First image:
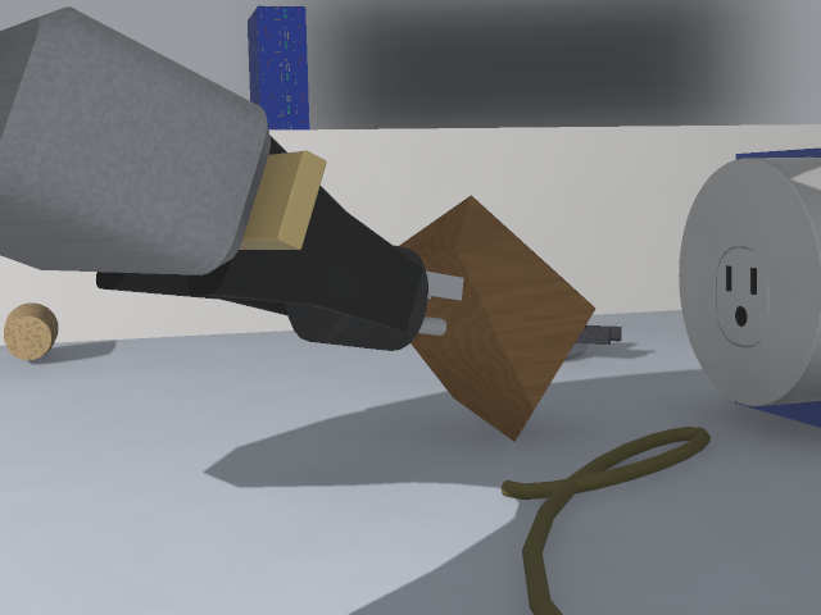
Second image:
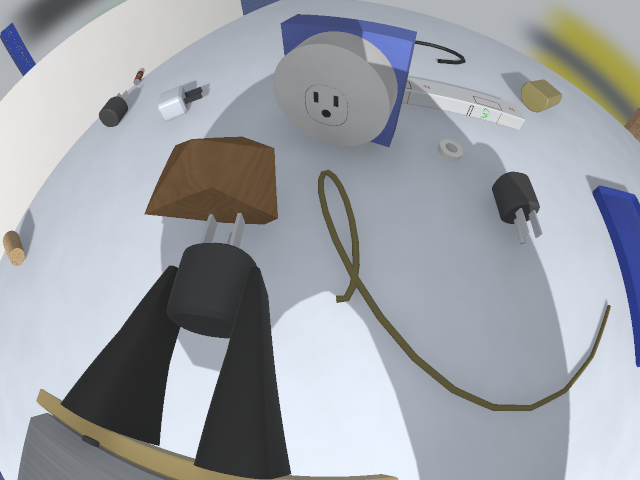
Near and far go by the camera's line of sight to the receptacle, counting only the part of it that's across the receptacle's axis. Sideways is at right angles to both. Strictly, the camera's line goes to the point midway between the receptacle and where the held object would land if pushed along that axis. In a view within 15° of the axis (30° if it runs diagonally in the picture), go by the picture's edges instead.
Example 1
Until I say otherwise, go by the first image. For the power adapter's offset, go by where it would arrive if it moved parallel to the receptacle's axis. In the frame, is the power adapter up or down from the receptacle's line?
It's up from the line in the frame.

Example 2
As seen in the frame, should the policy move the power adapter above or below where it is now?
Below

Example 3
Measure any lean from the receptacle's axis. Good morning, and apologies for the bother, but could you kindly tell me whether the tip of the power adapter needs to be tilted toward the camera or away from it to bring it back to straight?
Toward

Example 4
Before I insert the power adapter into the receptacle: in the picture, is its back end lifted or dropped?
Lifted

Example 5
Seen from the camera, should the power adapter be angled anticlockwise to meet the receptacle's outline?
No

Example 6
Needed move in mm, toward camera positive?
6.0 mm
